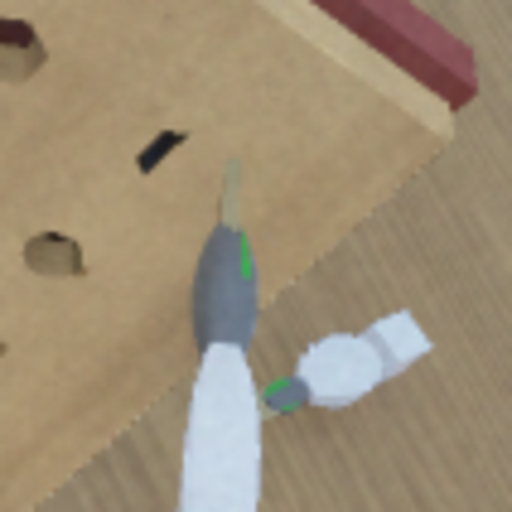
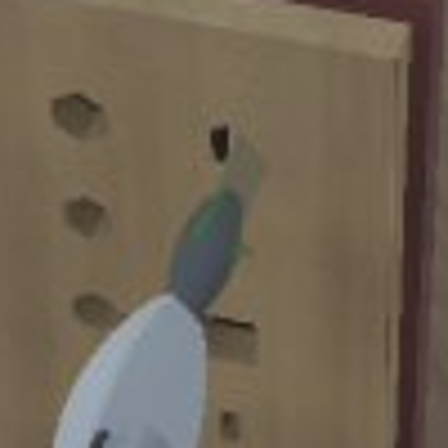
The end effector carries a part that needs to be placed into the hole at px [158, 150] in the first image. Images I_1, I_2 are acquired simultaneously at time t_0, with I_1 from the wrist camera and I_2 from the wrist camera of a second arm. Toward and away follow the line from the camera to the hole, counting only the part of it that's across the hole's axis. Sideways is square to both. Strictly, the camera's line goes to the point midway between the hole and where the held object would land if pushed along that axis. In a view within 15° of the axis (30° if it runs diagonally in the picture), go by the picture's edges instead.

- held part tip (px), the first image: (230, 177)
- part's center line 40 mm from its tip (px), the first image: (215, 495)
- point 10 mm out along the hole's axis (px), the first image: (156, 216)
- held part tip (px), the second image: (249, 149)
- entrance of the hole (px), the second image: (220, 144)
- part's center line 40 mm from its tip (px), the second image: (135, 421)
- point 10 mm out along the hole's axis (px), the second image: (194, 201)
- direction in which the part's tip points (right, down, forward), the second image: [0.25, -0.62, 0.75]
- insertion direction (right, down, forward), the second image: [0.24, -0.57, 0.79]
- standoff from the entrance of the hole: 4.6 mm
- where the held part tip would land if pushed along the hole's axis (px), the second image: (260, 124)
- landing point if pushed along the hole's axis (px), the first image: (230, 147)
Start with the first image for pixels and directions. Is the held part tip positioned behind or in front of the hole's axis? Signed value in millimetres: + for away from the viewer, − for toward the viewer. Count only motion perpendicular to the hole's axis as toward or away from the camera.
-0.4
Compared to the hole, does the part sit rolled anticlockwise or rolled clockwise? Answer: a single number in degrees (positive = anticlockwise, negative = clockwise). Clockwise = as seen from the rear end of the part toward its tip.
+34
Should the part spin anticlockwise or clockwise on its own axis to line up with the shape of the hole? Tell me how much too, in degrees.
clockwise, 34°
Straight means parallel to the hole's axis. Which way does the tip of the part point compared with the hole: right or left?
Right
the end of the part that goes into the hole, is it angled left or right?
right
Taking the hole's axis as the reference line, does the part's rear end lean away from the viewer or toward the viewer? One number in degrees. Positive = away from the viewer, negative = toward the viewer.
+3
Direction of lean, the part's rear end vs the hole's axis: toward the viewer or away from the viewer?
away
